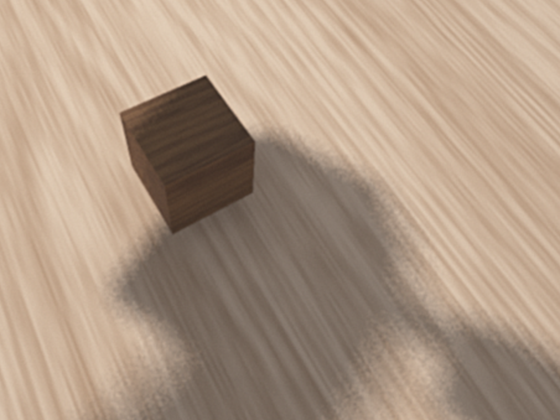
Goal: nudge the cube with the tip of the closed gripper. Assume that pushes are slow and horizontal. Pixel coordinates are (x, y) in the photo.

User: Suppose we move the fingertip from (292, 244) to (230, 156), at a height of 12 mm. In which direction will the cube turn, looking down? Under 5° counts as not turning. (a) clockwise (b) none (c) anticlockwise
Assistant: c
